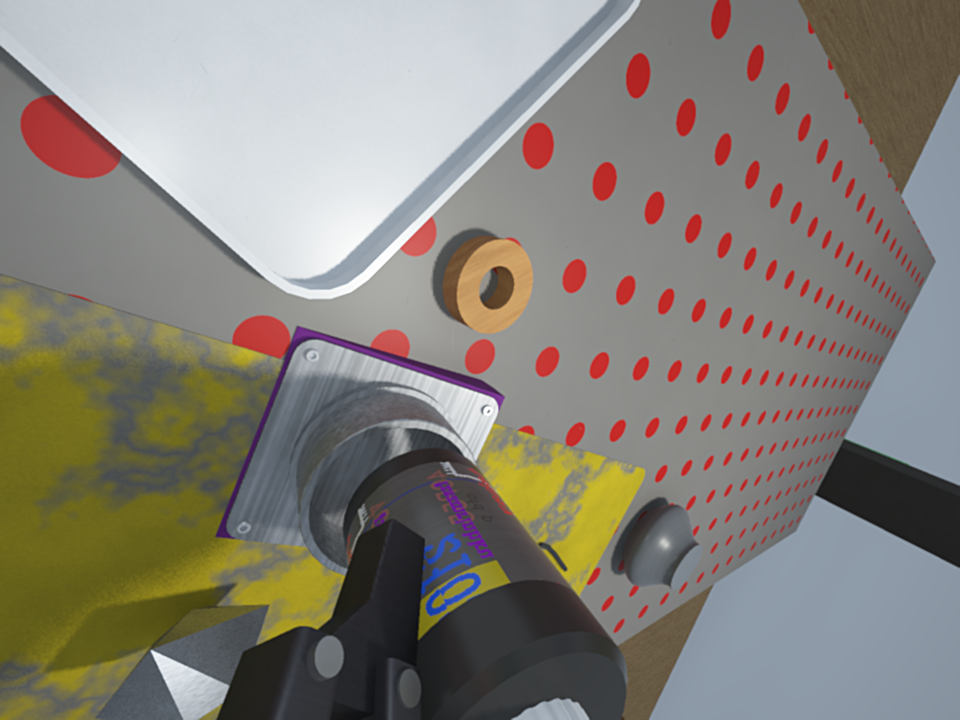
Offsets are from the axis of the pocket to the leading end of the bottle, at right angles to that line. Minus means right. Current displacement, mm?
-5 mm

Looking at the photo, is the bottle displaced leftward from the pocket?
No
